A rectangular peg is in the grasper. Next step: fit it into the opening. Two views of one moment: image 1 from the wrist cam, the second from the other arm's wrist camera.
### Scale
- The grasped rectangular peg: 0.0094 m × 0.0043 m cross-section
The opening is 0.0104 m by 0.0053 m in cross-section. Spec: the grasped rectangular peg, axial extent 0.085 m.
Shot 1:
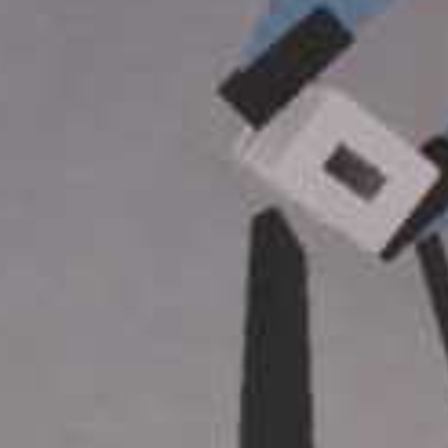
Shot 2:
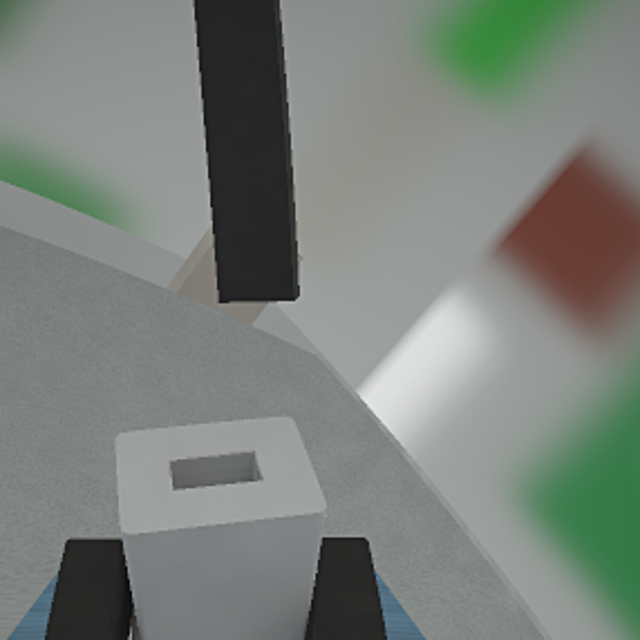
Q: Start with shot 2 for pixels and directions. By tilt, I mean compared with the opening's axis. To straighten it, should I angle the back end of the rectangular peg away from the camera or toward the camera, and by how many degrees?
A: Toward the camera, 18 degrees
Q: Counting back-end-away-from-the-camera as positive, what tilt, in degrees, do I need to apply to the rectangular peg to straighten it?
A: -18 degrees
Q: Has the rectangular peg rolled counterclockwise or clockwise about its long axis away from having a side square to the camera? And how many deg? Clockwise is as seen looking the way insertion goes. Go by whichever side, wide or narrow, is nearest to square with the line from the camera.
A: 12 degrees clockwise
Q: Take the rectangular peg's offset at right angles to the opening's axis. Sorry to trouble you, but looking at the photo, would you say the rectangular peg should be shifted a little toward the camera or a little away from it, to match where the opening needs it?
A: toward
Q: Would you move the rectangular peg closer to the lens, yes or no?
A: Yes
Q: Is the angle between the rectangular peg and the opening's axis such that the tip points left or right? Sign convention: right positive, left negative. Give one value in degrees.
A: 4
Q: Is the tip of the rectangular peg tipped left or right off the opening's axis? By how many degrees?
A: 4 degrees right
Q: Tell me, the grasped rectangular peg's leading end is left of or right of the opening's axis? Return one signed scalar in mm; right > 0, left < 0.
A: 5.2
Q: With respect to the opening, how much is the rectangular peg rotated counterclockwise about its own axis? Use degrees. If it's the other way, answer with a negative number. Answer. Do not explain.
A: -23
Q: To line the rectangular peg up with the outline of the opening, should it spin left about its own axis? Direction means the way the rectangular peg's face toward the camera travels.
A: no
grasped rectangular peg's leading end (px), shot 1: [279, 235]
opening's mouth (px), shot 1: [356, 173]
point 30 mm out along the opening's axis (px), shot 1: [410, 205]
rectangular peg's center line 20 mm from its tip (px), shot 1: [278, 304]
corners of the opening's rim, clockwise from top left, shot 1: [341, 141], [390, 178], [370, 204], [321, 167]
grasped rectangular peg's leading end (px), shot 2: [259, 299]
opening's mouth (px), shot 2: [214, 469]
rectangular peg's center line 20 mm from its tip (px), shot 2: [248, 141]
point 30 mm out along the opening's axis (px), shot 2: [210, 225]
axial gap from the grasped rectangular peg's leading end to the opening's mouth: 14.4 mm
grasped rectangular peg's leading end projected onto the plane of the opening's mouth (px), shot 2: [256, 393]
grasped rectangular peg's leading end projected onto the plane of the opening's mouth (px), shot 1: [263, 217]
